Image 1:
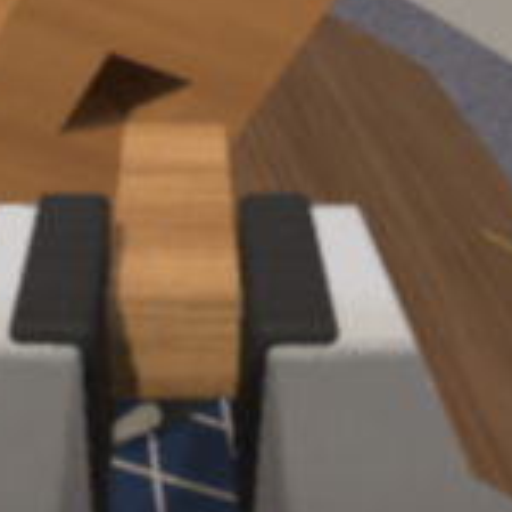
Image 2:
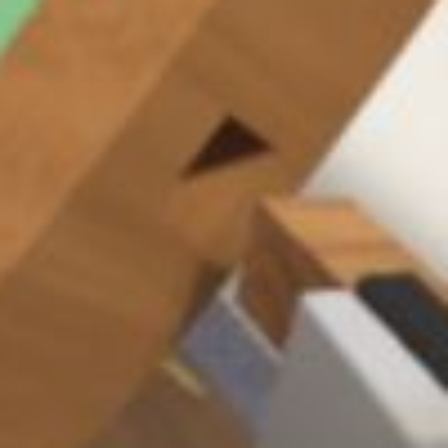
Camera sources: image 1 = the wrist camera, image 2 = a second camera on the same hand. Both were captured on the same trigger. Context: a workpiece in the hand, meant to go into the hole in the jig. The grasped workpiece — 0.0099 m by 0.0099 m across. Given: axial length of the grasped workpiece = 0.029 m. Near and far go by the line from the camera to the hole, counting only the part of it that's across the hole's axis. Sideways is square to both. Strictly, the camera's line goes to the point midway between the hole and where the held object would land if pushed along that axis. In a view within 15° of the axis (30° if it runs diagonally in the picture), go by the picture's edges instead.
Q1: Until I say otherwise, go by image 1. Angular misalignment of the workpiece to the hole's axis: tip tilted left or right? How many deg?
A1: Right, 13 degrees

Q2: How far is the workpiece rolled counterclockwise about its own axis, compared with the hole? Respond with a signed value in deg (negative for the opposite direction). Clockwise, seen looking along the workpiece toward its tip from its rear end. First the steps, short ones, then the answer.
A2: Across its tip, its midline runs from (126, 167) to (223, 168)
Matched to the hole, that would run from (132, 145) to (215, 189)
So it's rolled about 31° counterclockwise
So: 31

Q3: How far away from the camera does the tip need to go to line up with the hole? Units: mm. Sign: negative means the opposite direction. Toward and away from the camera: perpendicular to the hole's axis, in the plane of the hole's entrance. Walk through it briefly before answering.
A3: Image 1: tip at (174, 167), hole at (126, 108)
Image 2: tip at (292, 248), hole at (216, 181)
Let g be the gap along the axis, d the offset away from image 1's camera, and s the offset to the right in image 1
s ≈ 1.7 mm
In image 1 it looks 7.6 mm out along the axis: 0.65 g + 0.76 d - 0.01 s = 7.6
In image 2 it looks 9.2 mm out along the axis: 0.87 g + 0.42 d + 0.27 s = 9.2
Solving: g = 8.9 mm, d = 2.4 mm
So: -2.4

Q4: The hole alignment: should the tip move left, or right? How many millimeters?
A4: Left, 1.7 mm

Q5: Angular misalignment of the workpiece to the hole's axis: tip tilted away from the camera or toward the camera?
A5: Away
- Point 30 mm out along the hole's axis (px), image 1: (228, 312)
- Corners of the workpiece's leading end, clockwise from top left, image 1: (125, 124), (224, 124), (221, 209), (126, 209)
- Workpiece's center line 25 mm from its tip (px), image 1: (173, 318)
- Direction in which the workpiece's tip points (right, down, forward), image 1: [0.01, -0.38, 0.92]
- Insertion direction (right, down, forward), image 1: [-0.32, -0.54, 0.78]
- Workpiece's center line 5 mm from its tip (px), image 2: (318, 276)
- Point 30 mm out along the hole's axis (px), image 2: (444, 401)
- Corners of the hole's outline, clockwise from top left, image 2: (228, 112), (277, 149), (204, 243), (150, 214)
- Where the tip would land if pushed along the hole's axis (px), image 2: (228, 189)
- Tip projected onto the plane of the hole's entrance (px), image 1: (147, 116)
